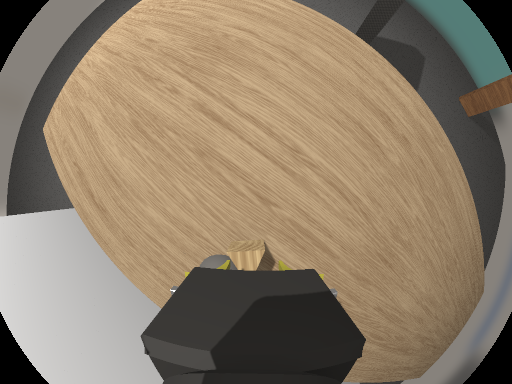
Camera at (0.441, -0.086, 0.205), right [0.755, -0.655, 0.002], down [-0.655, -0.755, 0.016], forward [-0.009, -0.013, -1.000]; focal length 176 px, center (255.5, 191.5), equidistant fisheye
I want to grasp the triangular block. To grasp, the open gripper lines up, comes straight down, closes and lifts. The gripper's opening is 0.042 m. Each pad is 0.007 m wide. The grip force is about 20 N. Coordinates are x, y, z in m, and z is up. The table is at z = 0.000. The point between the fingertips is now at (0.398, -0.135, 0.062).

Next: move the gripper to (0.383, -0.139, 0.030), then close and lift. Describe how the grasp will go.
It's held firmly, and lifts cleanly.
